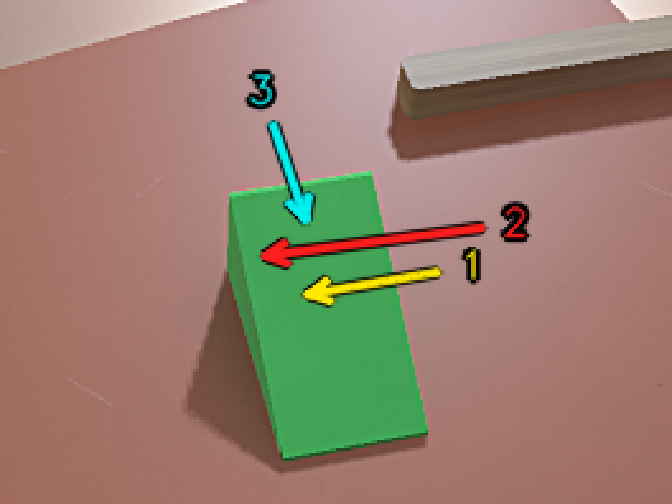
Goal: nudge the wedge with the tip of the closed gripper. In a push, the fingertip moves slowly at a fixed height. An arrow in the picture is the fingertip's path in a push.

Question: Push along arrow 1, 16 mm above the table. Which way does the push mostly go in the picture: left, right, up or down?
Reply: left

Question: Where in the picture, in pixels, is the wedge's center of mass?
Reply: (316, 297)

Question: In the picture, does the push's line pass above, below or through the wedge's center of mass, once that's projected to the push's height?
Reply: Through it

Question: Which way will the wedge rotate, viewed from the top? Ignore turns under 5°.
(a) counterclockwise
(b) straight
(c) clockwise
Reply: b
